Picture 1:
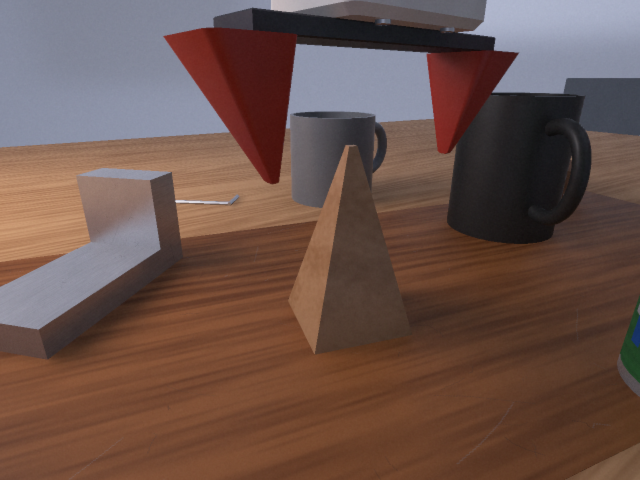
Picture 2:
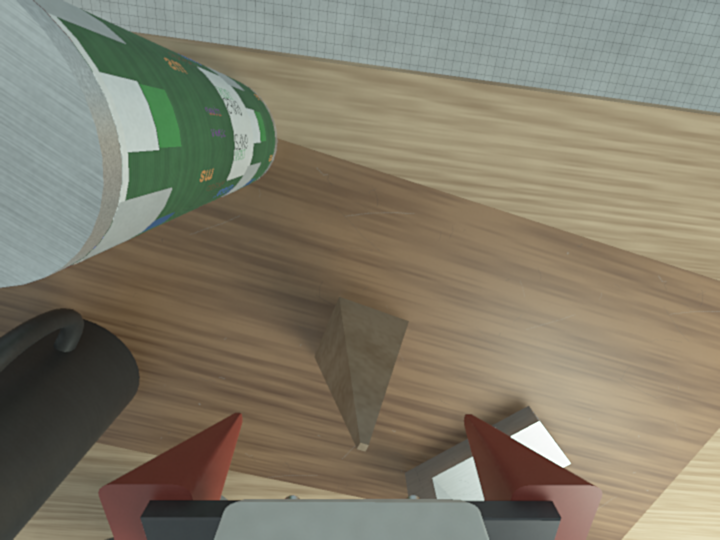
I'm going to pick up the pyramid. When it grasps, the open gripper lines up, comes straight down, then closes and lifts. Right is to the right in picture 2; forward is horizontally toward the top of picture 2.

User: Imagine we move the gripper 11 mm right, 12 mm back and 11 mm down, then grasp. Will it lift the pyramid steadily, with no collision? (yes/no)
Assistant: yes

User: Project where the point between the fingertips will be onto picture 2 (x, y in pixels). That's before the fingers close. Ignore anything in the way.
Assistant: [376, 420]

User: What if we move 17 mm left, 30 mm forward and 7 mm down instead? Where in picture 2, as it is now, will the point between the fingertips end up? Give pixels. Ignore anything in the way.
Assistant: [313, 349]

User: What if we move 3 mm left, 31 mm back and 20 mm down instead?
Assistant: [348, 434]

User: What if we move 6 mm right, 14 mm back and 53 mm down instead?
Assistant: [364, 368]

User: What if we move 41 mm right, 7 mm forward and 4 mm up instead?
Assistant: [452, 410]
